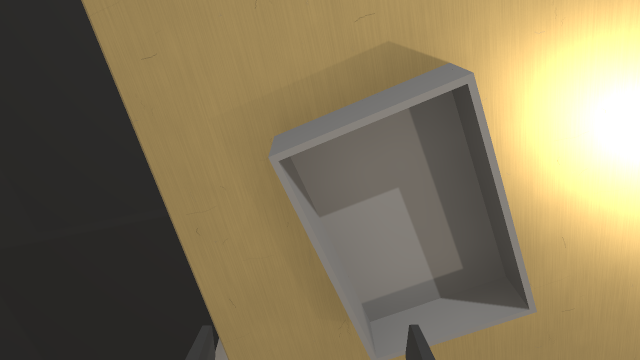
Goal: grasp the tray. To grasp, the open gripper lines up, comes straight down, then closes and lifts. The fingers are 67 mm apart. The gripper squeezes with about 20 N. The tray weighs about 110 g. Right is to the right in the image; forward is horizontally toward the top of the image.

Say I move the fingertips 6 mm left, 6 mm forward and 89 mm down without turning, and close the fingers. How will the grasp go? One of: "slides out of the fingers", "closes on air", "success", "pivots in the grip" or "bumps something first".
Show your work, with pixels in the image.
Open fingertips: (238, 206) and (362, 207)
Their height above the table: 40 mm
Way in: clear.
Between the pads: nothing. They close 3 mm short of it.
Answer: closes on air

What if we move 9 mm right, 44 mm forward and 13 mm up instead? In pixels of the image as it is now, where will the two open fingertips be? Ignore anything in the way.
(220, 252) and (465, 252)

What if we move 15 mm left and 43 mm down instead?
(201, 266) and (352, 266)
